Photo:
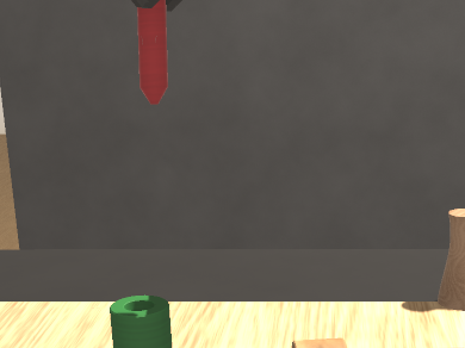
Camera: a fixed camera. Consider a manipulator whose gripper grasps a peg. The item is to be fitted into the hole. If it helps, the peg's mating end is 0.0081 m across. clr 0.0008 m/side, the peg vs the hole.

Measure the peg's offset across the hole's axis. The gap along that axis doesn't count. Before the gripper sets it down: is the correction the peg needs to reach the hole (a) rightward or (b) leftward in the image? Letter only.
b
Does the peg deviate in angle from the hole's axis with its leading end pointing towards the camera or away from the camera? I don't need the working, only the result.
Towards
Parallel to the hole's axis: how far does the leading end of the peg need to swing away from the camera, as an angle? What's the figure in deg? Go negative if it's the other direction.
7
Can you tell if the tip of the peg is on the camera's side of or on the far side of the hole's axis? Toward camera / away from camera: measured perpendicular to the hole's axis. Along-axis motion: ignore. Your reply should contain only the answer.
Camera's side
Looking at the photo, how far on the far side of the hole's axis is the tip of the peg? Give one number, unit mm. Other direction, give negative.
-10.8
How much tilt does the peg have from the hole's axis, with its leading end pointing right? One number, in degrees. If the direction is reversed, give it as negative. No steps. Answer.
-3
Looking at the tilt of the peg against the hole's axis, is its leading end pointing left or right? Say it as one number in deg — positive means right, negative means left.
-3
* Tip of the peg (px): (154, 104)
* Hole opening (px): (139, 305)
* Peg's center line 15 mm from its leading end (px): (152, 50)
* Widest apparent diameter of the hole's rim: 31 px
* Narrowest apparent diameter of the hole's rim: 11 px
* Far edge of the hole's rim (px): (139, 299)
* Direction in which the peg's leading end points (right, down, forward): [0.04, 0.99, 0.16]
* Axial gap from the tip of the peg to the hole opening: 64.5 mm
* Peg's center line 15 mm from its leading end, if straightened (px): (150, 51)
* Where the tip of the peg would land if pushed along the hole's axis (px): (169, 315)
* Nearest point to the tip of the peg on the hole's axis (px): (122, 101)
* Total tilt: 7°
